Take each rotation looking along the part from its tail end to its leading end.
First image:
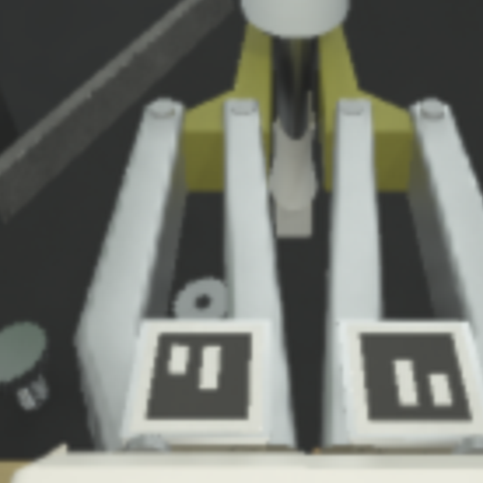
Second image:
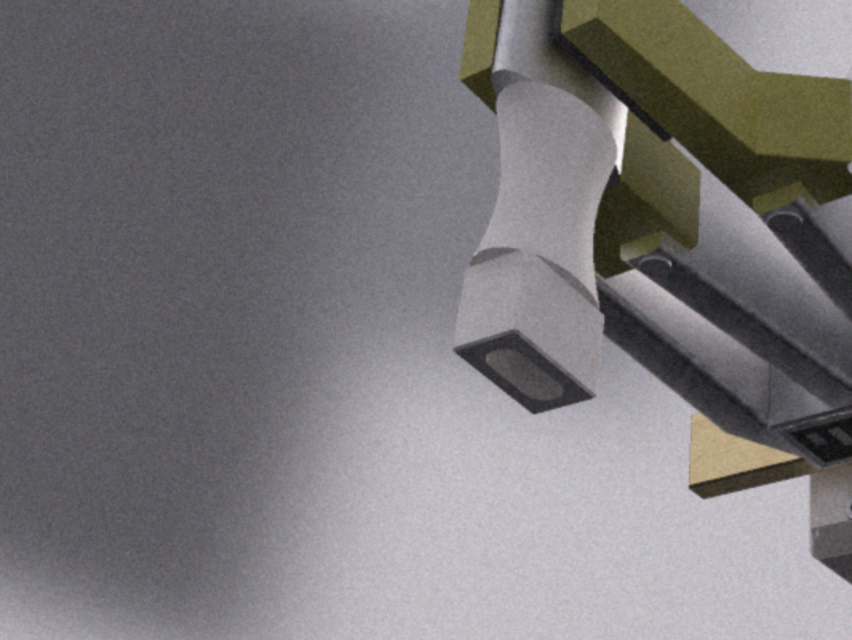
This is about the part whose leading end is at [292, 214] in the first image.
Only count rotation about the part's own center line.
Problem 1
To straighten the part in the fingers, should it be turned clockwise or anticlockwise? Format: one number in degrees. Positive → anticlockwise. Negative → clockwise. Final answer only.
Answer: -2

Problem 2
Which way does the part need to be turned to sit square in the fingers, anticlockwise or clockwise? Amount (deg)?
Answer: clockwise, 2°
